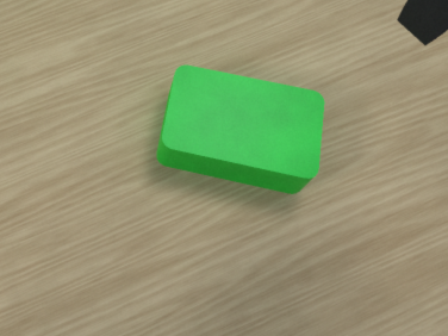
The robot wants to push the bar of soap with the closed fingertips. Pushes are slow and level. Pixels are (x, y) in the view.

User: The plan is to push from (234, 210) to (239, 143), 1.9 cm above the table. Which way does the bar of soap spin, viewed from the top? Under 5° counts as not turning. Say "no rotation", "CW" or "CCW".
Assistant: no rotation

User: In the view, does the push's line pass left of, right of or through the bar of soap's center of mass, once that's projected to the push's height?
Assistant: Through it

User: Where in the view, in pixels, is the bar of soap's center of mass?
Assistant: (238, 128)

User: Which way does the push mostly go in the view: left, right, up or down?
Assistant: up
